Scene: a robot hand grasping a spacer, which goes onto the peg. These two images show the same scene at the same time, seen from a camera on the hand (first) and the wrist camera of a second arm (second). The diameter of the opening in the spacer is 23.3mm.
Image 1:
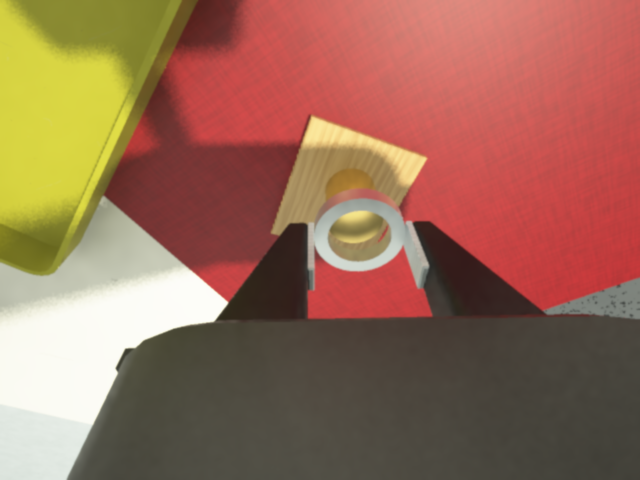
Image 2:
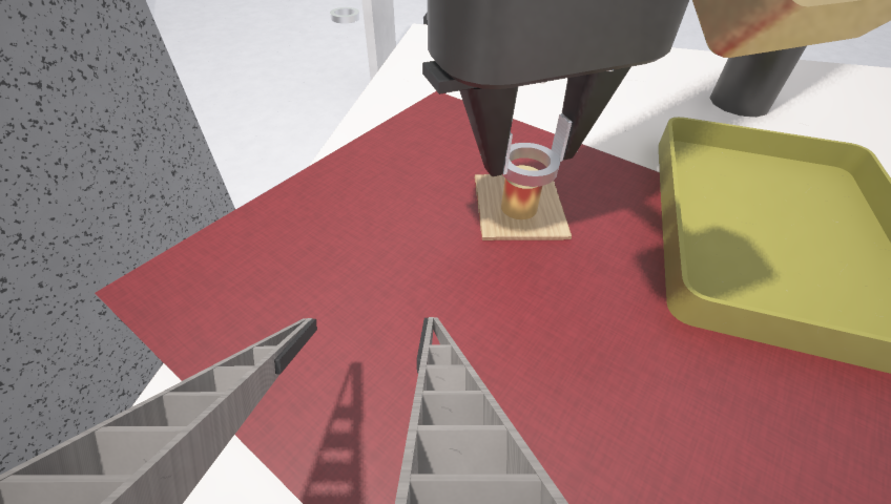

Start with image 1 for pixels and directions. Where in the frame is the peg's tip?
(355, 220)
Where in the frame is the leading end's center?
(357, 226)
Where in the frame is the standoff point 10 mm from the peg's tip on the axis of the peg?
(357, 236)
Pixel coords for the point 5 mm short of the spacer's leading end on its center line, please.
(359, 234)
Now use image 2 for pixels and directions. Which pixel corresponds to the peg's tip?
(524, 176)
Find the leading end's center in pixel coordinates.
(527, 169)
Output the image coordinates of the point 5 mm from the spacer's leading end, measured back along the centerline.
(529, 161)
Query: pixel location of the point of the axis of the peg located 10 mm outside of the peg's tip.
(527, 162)
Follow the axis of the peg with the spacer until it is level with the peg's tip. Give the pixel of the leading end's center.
(525, 178)
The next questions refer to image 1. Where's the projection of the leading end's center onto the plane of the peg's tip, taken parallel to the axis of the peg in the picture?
(356, 216)
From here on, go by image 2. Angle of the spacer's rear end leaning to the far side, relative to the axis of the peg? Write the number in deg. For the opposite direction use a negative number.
1
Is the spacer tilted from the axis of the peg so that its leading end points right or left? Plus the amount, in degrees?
left, 1°
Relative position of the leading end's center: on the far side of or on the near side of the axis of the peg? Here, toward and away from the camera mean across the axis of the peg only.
near side
